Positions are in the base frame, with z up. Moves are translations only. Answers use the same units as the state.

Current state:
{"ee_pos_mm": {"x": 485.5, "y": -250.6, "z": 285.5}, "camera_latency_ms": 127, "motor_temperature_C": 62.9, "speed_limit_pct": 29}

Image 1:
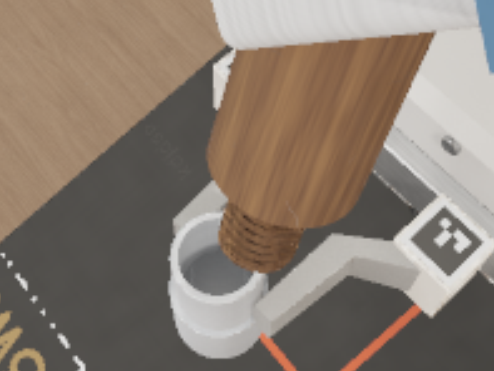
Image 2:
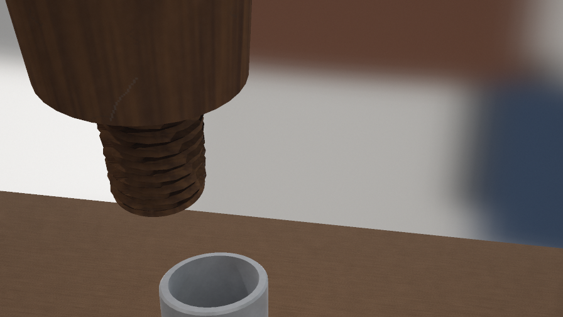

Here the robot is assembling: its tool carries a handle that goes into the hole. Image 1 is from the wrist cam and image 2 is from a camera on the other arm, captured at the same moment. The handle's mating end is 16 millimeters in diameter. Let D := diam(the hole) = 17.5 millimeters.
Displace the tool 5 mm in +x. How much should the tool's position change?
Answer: {"x": 5.0, "y": 0.0, "z": 0.0}
